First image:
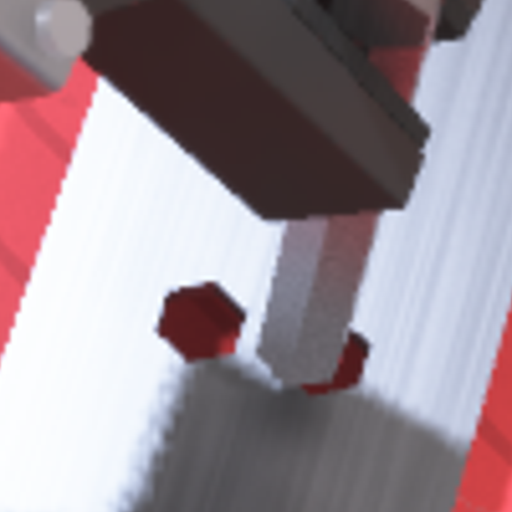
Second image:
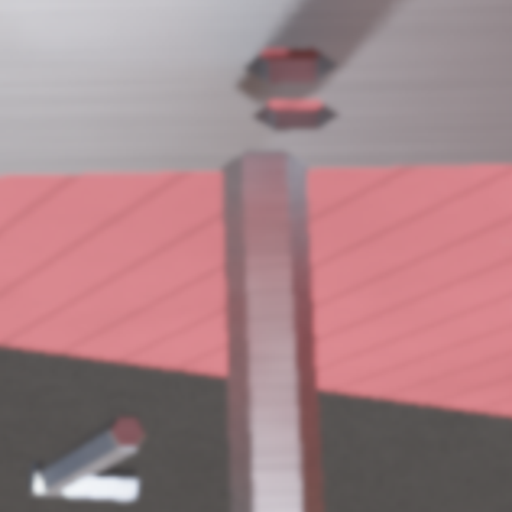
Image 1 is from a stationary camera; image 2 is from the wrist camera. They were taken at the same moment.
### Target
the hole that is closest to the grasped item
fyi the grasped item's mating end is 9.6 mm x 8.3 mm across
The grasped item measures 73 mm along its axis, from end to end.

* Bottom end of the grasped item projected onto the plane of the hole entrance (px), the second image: (263, 109)
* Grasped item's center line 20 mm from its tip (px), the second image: (270, 336)
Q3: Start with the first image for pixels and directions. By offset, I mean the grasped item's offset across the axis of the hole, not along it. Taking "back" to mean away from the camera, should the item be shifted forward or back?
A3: back
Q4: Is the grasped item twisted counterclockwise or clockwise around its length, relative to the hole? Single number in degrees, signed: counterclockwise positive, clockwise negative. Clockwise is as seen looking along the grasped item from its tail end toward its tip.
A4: -3.3
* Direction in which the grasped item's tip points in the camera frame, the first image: [-0.04, 0.42, 0.90]
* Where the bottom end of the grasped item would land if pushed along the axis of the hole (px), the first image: (296, 378)
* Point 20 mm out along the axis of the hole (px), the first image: (338, 264)
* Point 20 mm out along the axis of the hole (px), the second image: (296, 282)
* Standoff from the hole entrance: 6 mm
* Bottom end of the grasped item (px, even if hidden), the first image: (300, 350)
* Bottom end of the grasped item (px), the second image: (263, 161)
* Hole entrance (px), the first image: (324, 354)
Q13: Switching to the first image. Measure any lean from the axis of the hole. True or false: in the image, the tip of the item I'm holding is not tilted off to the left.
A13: False
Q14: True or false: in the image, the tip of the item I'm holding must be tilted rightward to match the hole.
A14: True
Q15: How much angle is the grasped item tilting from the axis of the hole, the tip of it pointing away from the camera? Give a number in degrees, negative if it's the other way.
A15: -1.5
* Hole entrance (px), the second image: (295, 115)
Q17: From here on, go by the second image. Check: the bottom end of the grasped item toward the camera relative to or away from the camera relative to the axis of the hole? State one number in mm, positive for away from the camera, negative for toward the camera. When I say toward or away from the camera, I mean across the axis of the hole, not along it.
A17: -2
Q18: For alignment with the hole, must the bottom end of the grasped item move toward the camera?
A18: No
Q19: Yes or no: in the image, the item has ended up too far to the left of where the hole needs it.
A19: Yes
